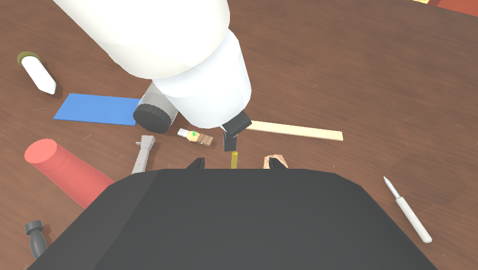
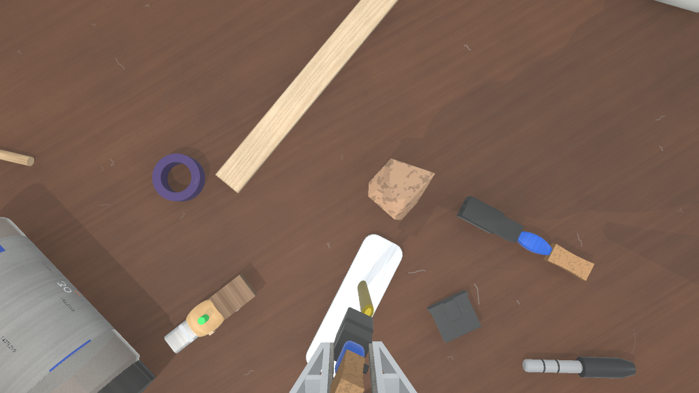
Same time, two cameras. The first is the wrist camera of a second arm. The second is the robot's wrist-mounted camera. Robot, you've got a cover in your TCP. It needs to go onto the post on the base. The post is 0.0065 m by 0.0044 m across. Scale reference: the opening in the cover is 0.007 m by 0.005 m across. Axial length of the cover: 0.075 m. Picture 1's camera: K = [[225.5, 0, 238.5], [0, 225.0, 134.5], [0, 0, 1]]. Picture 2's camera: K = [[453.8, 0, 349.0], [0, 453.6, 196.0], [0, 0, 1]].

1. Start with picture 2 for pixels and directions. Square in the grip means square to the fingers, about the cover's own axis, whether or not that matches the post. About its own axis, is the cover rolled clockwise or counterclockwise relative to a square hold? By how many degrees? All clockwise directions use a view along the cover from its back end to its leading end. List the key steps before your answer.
Across its leading end, its midline runs from [342, 321] to [367, 333]
Square in the fingers, that would run from [340, 327] to [368, 327]
So it's rolled about 25° clockwise
Answer: 25° clockwise

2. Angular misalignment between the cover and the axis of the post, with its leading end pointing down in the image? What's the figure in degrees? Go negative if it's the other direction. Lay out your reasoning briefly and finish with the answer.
Leading end at [354, 327]
50 mm back along its center line: [348, 369]
If it were straight, that would be at [357, 374]
The difference has a component of 4.8 px up in the image
At about 3.87 px/mm, that's 4.8 / 3.87 = 1.2 mm
Its back end leans asin(1.2 / 50) = 1° that way, so its leading end points down in the image
Answer: 1

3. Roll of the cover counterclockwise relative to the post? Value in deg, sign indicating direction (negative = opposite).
3

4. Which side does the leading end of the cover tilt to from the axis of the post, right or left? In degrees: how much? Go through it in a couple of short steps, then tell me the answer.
Leading end at [354, 327]
50 mm back along its center line: [348, 369]
If it were straight, that would be at [357, 374]
The difference has a component of 9.3 px left
At about 3.81 px/mm, that's 9.3 / 3.81 = 2.4 mm
Its back end leans asin(2.4 / 50) = 3° that way, so its leading end points right
Answer: 3° right

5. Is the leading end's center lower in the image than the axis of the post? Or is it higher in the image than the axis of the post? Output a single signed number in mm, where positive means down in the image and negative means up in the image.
3.8

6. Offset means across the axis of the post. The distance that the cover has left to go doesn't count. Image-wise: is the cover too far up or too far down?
Too far down

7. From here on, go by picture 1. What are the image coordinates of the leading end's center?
[229, 147]

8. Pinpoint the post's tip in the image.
[235, 152]

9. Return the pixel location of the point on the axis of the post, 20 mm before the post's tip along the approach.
[235, 142]

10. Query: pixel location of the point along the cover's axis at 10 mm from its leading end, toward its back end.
[229, 141]

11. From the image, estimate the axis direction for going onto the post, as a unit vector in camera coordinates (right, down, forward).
[-0.06, 0.56, 0.83]

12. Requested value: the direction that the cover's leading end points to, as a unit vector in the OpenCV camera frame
[-0.05, 0.60, 0.80]

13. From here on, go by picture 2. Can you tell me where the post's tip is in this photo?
[367, 313]

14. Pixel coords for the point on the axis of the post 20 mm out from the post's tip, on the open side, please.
[370, 325]

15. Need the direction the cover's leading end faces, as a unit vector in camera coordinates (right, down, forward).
[0.04, 0.07, 1.00]

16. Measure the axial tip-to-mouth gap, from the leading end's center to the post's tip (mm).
6.5

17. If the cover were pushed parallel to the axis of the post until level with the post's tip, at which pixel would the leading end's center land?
[354, 323]

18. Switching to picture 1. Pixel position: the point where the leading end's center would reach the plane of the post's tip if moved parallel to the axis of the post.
[229, 150]
